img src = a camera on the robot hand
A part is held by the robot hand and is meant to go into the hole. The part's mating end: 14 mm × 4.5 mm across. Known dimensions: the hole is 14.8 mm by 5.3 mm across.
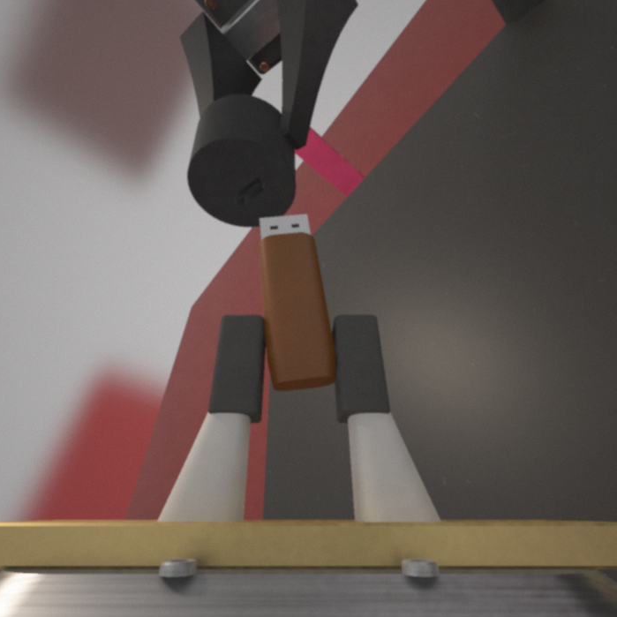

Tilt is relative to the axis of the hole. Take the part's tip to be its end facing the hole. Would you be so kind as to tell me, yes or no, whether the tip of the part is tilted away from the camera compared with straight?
No
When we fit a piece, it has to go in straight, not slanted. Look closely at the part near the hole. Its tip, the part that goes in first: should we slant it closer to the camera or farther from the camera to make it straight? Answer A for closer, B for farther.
B
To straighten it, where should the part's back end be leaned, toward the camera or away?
It should be leaned toward the camera.
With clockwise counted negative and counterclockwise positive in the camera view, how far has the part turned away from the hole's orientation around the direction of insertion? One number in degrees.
-38°
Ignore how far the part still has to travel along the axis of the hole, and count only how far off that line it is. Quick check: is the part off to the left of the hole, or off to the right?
It's off to the right.
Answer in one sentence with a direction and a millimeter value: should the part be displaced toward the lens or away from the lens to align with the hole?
It should be displaced 12 mm away from the lens.
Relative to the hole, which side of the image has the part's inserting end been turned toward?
Left
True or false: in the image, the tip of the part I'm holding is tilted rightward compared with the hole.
False
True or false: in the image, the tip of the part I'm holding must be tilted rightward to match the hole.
True
